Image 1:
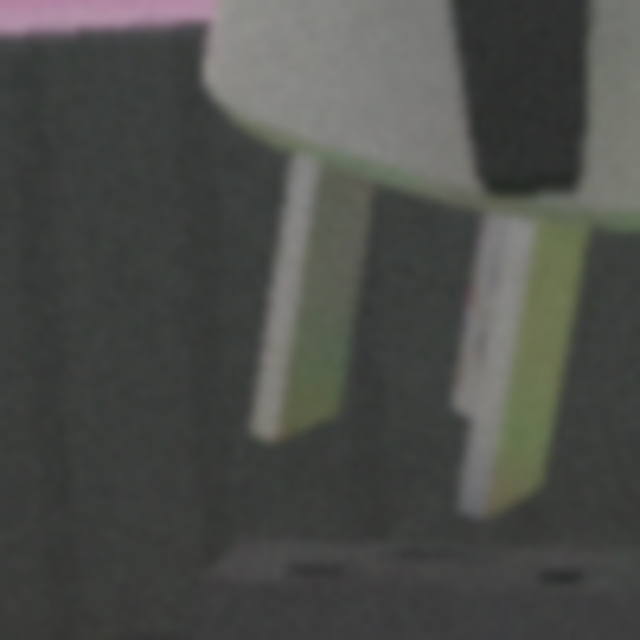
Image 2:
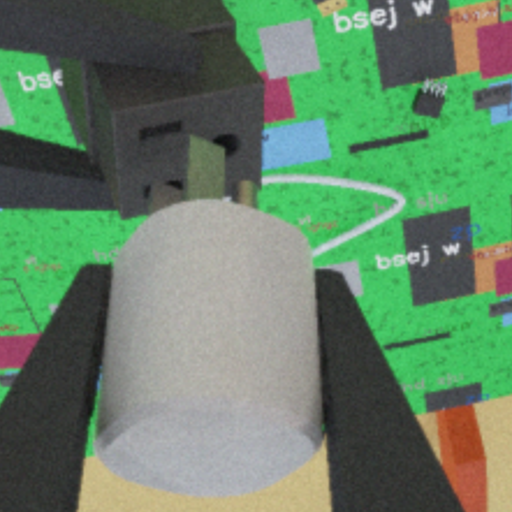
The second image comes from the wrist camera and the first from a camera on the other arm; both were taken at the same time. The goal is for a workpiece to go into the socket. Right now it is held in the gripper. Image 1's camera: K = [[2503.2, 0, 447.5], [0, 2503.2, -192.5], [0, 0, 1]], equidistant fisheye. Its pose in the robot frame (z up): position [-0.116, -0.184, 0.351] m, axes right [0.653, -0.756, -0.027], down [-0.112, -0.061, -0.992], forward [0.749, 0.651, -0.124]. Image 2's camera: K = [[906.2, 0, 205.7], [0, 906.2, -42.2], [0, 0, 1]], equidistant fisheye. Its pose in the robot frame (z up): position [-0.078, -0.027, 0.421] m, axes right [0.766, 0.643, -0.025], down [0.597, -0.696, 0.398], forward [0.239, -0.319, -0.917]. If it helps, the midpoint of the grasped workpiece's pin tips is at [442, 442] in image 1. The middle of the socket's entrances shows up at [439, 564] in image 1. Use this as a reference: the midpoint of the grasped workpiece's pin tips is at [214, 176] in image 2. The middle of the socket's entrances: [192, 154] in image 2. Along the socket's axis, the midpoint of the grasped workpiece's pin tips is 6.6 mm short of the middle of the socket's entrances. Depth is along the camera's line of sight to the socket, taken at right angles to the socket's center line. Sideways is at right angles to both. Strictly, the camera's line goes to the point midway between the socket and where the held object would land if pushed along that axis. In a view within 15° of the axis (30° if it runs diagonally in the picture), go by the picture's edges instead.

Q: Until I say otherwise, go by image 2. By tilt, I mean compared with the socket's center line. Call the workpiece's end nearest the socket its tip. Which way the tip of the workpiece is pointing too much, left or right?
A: It points too much to the right.
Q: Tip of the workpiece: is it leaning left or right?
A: Right.
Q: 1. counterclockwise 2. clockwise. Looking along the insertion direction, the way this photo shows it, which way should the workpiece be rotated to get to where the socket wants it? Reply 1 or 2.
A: 1
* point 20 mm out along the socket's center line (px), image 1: [447, 197]
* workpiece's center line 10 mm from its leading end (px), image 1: [471, 272]
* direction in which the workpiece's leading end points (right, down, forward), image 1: [-0.16, 0.98, 0.13]
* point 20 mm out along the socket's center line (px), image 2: [230, 230]
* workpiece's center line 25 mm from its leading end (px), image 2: [210, 299]
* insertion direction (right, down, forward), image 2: [-0.31, -0.42, 0.85]
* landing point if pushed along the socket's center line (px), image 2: [201, 152]
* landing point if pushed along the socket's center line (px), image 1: [439, 562]
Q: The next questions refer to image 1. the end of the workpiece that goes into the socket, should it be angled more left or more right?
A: right
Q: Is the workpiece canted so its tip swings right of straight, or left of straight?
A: Left
